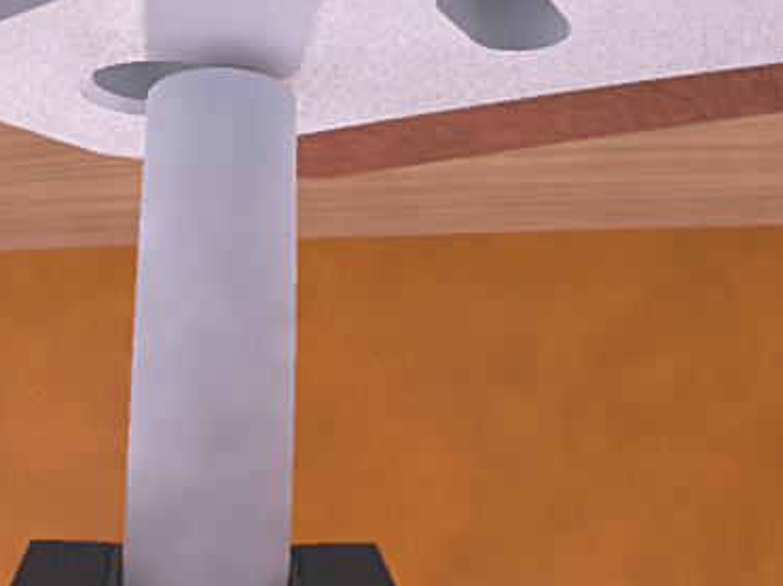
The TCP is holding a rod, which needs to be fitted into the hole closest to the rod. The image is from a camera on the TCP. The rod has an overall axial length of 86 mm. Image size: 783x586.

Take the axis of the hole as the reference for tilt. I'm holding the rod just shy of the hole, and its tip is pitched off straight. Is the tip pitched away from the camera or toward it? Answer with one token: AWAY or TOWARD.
AWAY
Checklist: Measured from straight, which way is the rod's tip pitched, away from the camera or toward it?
The tip is pitched 6.2° away from the camera.
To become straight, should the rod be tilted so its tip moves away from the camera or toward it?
It should be tilted so its tip moves toward the camera.
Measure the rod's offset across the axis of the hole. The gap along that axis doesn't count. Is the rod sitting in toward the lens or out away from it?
in
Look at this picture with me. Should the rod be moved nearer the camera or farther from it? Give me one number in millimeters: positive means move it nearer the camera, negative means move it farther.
-6 mm
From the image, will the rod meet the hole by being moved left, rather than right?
Yes
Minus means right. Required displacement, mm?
7 mm
